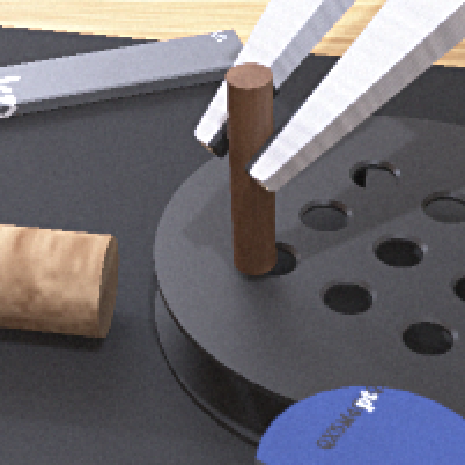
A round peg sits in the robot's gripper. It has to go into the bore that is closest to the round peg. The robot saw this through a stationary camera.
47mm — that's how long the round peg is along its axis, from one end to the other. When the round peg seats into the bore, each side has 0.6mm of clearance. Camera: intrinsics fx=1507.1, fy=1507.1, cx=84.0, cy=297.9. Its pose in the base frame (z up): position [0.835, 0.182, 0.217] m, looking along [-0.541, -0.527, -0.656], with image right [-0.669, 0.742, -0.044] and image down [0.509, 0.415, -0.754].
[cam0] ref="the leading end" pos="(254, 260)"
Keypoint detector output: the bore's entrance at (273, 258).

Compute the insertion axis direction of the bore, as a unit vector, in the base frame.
[0.00, 0.00, -1.00]
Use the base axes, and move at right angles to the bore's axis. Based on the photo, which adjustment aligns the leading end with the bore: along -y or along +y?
+y
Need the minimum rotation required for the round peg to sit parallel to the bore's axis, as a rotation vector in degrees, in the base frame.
[-2, -3, 0]
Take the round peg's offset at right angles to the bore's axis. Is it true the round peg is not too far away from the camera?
Yes
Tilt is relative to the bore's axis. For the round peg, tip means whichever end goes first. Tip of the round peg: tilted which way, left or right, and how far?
3° to the right
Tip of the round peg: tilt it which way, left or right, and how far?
3° to the left
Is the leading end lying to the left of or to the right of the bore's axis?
left
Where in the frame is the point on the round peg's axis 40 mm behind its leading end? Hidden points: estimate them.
(250, 105)
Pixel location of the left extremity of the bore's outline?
(249, 257)
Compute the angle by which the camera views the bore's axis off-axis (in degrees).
51°
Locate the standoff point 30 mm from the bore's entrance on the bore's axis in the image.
(279, 144)
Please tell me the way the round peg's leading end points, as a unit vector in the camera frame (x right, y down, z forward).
[0.10, 0.74, 0.66]
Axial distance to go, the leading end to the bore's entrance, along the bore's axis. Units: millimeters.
2.2 mm
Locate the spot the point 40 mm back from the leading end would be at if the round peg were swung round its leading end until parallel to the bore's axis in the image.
(261, 103)
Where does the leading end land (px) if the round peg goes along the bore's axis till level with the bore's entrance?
(254, 268)
